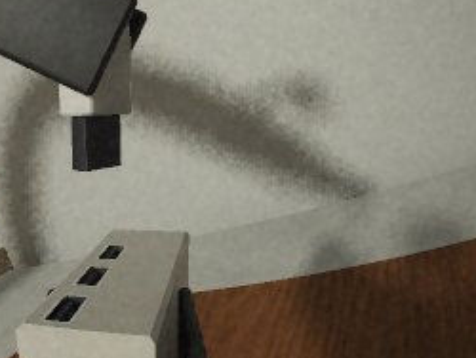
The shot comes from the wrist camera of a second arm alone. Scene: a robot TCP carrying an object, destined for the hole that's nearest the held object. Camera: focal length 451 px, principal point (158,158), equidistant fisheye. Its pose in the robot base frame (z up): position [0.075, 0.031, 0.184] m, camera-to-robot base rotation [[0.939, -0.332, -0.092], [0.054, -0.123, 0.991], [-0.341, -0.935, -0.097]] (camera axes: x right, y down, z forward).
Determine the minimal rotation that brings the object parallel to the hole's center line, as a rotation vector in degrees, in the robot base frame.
[0, 1, 0]
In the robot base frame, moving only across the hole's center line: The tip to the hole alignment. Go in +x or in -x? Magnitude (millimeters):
-x, 1.9 mm
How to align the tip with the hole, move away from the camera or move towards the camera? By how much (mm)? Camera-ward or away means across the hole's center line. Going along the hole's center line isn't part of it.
Away, 0.4 mm
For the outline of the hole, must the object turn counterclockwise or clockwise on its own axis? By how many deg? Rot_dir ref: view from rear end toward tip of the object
Counterclockwise, 26°
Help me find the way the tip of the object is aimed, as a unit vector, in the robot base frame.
[-0.33, -0.01, -0.95]
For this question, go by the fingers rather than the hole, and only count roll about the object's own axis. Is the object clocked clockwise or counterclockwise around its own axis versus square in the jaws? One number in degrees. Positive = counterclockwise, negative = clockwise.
-30
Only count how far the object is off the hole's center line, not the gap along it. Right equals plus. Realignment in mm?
-2.0 mm
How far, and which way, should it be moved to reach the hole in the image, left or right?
2.0 mm left
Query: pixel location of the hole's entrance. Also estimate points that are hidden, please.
(93,275)
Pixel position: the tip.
(97,168)
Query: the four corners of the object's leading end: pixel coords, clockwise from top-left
(72,170), (107,164), (122,165), (86,171)
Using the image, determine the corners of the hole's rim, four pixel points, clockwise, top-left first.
(90,266), (109,268), (95,286), (75,284)
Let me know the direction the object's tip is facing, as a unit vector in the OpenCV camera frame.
[0.02, 0.99, 0.11]
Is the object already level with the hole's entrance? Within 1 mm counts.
No
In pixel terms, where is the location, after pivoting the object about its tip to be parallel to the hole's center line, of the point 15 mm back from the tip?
(96,101)
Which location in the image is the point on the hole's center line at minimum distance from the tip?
(89,168)
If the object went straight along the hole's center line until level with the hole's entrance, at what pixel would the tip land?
(101,276)
